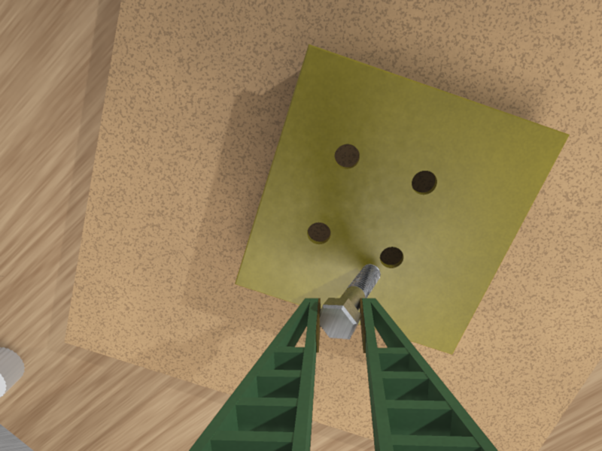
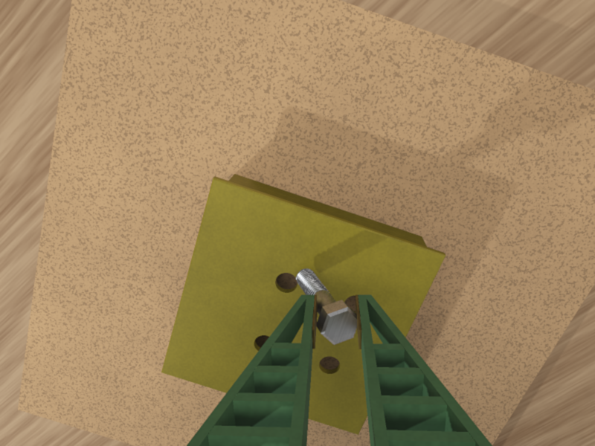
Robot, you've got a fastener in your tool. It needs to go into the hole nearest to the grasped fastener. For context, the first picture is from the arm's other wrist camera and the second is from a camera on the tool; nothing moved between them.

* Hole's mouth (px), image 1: (391, 257)
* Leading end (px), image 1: (371, 272)
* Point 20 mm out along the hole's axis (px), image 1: (400, 288)
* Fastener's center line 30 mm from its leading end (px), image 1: (335, 323)
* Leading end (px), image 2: (305, 276)
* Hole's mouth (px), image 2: (286, 282)
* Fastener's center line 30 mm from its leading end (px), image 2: (341, 327)
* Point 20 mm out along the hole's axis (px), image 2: (279, 316)
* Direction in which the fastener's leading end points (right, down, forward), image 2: [-0.29, -0.30, 0.91]
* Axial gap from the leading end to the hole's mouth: 3 mm
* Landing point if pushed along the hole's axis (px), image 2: (305, 272)
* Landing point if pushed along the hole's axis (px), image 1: (370, 268)
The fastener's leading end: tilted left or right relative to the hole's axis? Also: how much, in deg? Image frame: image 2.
Left, 20.6°
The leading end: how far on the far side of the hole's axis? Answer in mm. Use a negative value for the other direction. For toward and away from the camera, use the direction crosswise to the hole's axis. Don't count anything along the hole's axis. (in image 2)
-5
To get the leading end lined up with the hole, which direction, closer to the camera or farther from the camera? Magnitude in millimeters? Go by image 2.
Farther, 5 mm
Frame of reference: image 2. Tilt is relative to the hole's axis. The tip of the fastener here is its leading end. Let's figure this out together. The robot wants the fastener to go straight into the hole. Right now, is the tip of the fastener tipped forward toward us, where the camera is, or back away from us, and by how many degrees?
Back away from us, 4.4 degrees.
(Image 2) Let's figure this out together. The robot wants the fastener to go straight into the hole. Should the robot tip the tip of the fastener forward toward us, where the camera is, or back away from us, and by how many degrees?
Forward toward us, 4.4 degrees.
